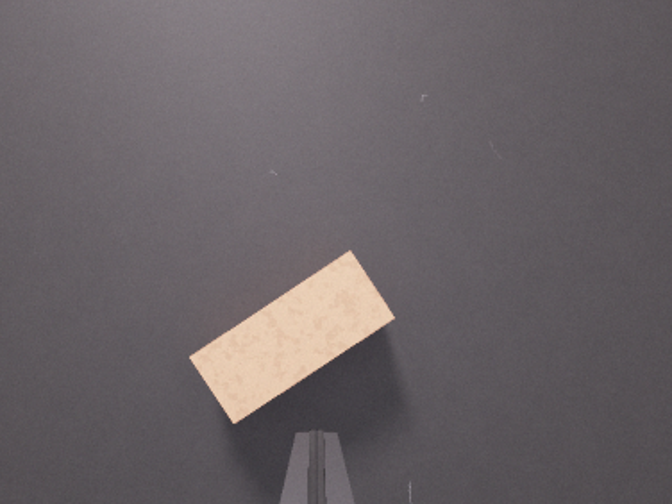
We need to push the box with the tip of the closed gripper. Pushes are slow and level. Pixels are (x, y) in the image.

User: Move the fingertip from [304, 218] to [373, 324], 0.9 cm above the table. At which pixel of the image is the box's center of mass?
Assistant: [293, 335]

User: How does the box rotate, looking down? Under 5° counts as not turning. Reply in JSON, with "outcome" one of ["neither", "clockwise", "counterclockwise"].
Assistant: {"outcome": "clockwise"}
